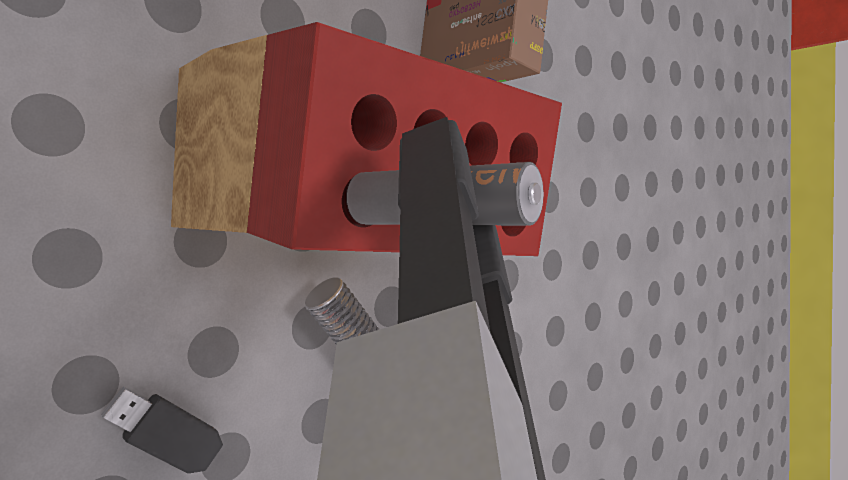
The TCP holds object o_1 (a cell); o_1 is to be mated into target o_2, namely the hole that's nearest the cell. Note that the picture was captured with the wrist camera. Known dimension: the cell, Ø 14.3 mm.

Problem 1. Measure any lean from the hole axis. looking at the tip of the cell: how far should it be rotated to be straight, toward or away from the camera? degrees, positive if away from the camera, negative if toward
+14°

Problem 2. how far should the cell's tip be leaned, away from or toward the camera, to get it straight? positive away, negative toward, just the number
+14°

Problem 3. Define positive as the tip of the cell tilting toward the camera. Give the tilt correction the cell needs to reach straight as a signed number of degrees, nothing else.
-14

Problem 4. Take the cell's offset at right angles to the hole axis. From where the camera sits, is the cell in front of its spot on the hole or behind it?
in front

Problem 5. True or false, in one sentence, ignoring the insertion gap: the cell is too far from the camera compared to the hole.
False, it is not too far from the camera.

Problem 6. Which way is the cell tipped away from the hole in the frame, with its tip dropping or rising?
dropping
